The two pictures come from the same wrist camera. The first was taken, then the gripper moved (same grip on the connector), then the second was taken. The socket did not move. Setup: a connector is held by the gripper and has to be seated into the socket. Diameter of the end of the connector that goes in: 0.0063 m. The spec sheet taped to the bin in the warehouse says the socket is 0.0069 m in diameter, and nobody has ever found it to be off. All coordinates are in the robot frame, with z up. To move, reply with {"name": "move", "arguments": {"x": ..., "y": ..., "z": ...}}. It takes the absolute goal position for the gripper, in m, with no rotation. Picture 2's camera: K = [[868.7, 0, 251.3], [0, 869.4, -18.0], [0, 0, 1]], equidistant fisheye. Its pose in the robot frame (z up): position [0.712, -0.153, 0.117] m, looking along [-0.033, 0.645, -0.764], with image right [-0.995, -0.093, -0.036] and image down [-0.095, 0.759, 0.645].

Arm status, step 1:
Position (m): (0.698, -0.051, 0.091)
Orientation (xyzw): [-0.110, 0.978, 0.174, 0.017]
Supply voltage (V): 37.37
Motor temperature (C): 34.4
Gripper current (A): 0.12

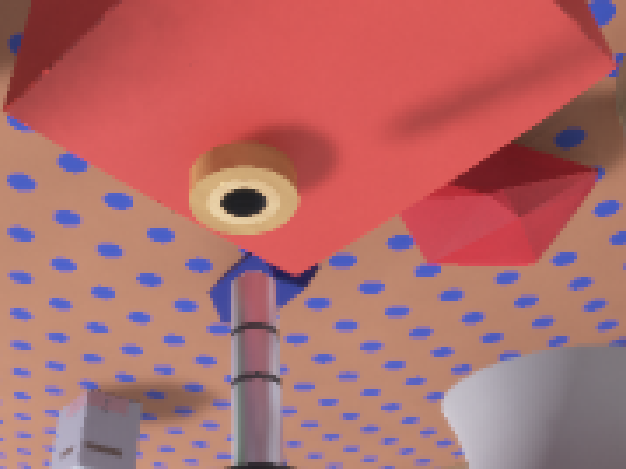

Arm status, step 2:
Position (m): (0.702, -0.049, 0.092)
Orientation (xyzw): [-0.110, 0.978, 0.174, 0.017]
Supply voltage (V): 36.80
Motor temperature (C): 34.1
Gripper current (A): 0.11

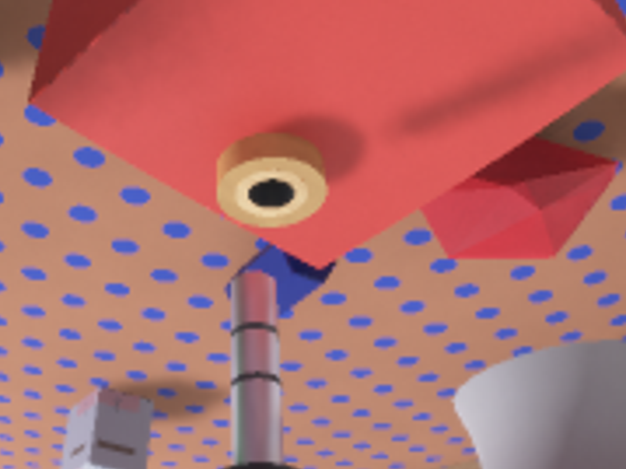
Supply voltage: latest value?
36.80 V
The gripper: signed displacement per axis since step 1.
(0.004, 0.002, 0.001)
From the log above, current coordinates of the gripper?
(0.702, -0.049, 0.092)
